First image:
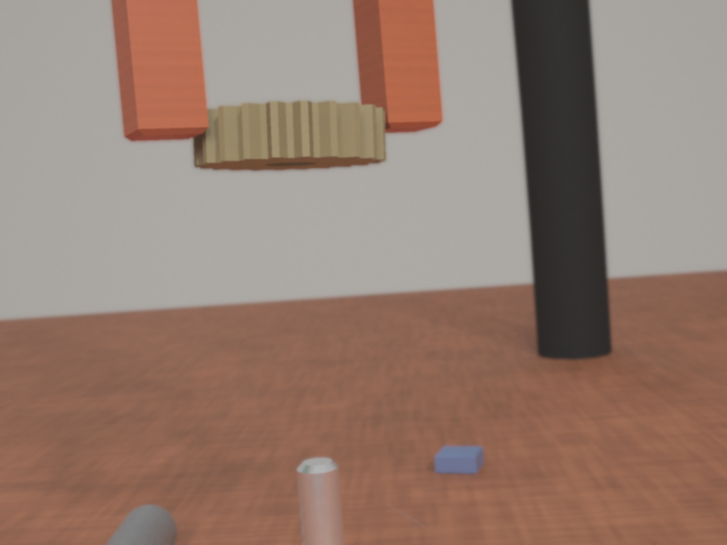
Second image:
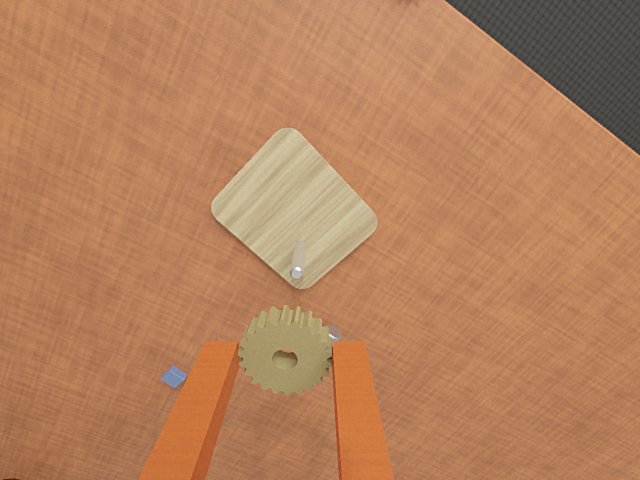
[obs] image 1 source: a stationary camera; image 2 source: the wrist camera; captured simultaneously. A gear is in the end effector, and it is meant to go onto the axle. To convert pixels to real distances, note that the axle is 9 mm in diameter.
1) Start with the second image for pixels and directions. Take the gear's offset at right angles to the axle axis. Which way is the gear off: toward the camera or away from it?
Away from the camera, 1.6 mm.
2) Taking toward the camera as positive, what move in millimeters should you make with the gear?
1.6 mm
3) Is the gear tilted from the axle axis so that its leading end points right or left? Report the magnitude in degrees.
2° right
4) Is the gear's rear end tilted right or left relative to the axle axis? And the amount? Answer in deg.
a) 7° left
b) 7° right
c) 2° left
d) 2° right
c
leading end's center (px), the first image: x=290, y=164
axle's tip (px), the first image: x=317, y=461
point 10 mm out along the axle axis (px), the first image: x=313, y=415
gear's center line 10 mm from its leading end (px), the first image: x=289, y=116
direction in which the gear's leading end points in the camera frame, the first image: [0.04, 1.00, 0.05]
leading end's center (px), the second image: x=288, y=342
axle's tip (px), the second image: x=296, y=274
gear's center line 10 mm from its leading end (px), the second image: x=285, y=358
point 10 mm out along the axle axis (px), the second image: x=295, y=281
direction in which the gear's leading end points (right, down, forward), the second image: [0.03, -0.36, 0.93]
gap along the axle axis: 64.0 mm
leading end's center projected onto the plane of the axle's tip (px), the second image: x=296, y=276
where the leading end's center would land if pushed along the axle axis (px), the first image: x=314, y=459
